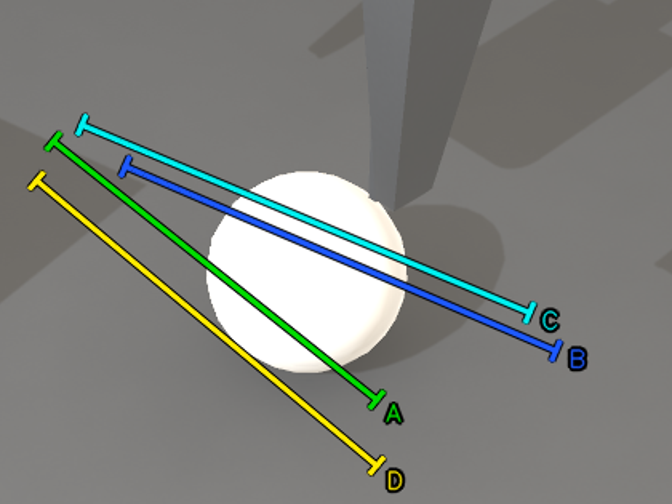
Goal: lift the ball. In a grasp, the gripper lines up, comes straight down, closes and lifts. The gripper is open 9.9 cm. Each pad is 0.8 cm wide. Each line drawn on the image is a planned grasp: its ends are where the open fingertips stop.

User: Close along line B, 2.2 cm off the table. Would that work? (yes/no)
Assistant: yes
